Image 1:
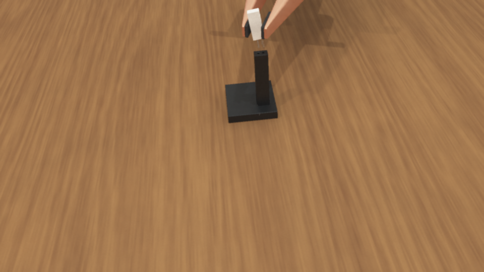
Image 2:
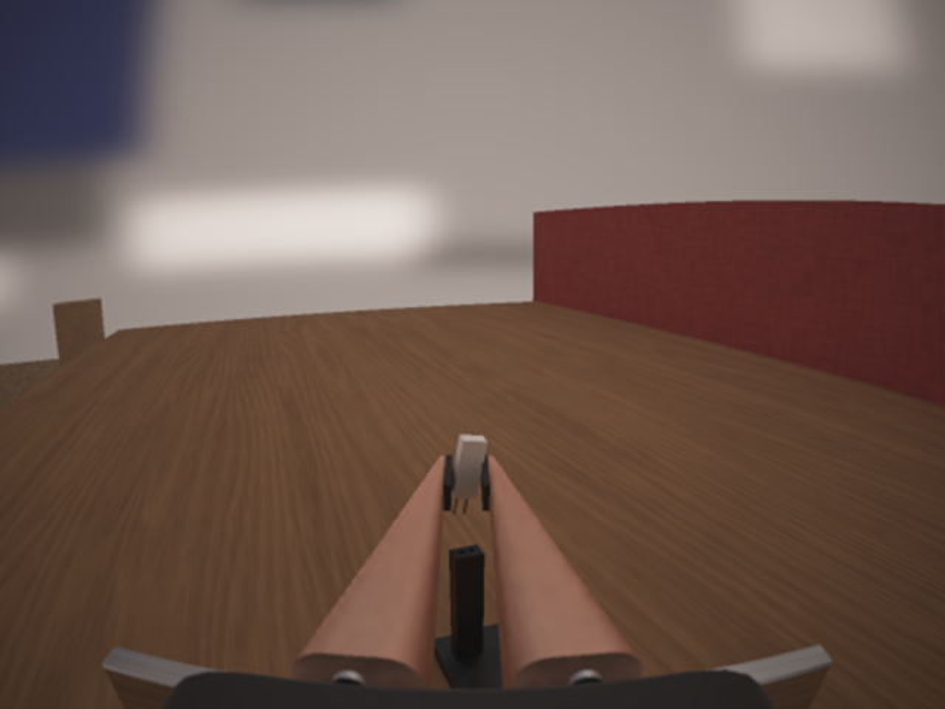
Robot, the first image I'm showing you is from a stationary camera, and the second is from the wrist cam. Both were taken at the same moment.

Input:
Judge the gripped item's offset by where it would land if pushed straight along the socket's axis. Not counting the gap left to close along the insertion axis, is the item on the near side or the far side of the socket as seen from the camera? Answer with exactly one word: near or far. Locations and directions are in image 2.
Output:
far

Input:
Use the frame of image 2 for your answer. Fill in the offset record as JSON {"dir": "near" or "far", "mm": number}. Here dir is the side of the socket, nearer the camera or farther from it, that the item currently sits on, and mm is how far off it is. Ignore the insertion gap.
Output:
{"dir": "far", "mm": 7.9}

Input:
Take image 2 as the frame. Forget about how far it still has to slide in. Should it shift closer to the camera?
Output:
Yes

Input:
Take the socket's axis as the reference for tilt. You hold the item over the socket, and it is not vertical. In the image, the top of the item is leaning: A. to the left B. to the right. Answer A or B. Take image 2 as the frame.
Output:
B

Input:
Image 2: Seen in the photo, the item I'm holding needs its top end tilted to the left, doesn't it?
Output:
Yes

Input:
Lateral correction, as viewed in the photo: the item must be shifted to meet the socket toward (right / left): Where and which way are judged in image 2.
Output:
Right
